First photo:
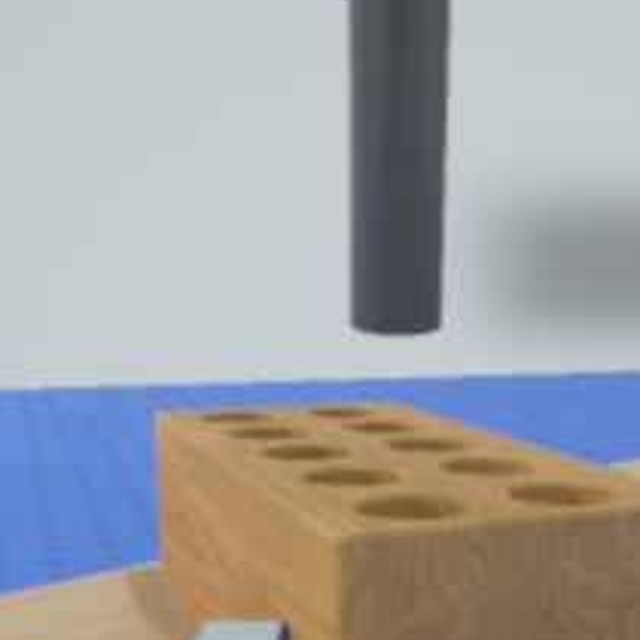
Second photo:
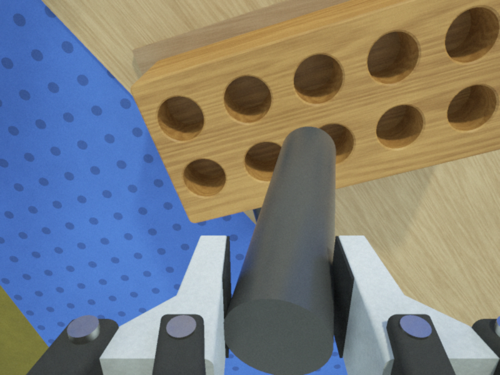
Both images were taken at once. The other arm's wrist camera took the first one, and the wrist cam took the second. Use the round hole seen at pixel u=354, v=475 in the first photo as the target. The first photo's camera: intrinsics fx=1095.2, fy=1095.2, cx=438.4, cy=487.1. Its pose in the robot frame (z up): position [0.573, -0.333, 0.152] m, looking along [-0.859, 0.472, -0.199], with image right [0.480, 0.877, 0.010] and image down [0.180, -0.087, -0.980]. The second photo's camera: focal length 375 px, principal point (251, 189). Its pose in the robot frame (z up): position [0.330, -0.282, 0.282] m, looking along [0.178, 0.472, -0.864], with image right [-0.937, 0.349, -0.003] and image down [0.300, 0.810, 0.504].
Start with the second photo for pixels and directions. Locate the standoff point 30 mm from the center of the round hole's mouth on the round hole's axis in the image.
(246, 122)
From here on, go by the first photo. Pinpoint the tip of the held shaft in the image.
(395, 324)
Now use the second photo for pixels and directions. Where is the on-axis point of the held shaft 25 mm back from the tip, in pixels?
(303, 179)
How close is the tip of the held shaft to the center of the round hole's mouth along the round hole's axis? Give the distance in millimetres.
32.4 mm
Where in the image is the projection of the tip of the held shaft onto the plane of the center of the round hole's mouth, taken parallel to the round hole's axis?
(299, 124)
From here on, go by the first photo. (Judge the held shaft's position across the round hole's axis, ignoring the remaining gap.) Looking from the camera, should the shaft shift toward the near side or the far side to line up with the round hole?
Near side
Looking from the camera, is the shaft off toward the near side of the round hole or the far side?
Far side
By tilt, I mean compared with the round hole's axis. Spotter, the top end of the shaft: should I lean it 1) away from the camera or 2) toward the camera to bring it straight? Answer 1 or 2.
1
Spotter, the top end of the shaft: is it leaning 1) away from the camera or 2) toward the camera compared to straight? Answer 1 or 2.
2
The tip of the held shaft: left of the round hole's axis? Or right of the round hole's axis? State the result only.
right
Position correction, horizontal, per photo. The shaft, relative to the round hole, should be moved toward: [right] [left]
Left
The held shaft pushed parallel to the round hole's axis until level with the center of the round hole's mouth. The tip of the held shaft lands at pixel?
(395, 455)
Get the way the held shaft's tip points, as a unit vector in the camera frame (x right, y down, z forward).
[-0.03, 0.92, 0.39]
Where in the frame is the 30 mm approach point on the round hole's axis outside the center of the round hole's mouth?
(353, 341)
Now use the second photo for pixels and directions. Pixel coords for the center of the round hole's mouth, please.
(247, 100)
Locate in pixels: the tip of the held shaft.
(308, 152)
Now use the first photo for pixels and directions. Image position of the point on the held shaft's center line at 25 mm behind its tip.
(397, 220)
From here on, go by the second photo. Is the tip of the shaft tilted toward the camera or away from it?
away
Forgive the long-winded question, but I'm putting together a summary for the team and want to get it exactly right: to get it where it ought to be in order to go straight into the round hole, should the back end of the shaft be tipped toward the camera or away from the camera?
Away
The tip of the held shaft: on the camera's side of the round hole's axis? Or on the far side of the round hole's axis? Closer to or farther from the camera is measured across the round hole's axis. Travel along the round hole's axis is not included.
far side
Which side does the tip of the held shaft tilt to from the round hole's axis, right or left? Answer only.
right
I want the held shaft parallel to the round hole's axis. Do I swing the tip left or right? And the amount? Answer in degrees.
11° left
